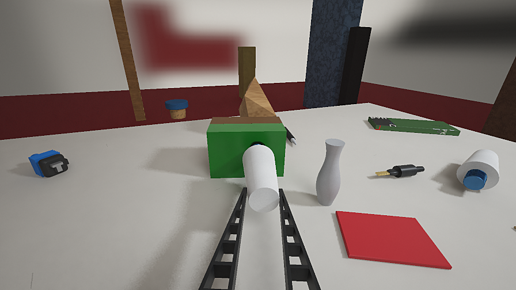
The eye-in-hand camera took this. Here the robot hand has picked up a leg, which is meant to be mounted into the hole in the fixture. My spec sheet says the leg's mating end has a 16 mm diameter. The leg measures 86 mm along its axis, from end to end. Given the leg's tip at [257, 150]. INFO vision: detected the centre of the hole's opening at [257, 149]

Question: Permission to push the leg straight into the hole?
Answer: Yes. It's lined up and straight, so push it straight in.
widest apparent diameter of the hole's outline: 15 px
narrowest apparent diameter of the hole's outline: 14 px
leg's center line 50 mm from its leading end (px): [260, 174]
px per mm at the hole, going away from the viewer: 0.8
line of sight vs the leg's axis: 26°
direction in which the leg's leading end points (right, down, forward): [-0.06, -0.41, 0.91]
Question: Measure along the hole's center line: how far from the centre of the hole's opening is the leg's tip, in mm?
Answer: Hard to tell at this size: roughly 0 to 4 mm. A closer look would help.
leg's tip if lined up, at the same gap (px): [257, 150]
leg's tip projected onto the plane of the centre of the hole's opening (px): [257, 149]
